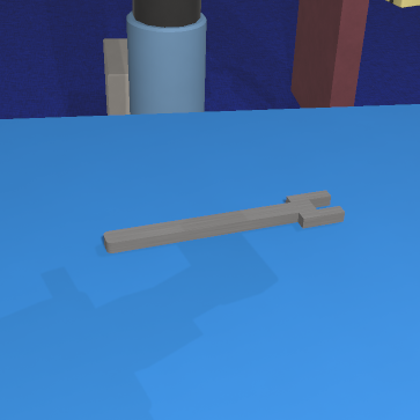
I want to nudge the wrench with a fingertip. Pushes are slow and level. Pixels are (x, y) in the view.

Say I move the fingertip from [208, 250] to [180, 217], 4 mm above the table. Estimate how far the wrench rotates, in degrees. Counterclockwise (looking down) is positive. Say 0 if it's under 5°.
-23
